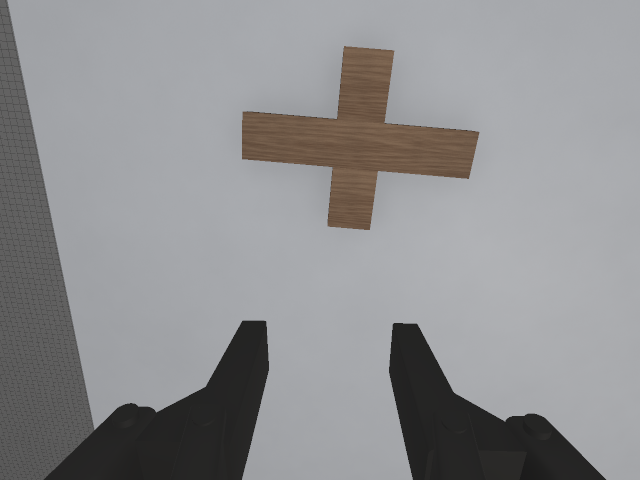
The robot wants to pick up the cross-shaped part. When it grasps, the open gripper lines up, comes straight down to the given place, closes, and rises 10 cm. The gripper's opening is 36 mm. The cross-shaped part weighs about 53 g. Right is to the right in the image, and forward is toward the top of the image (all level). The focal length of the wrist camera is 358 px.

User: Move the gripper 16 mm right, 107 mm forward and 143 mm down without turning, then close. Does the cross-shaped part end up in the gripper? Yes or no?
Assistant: No

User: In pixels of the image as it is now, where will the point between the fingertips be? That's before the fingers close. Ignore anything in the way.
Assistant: (359, 31)

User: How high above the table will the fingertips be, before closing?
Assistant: 6 mm
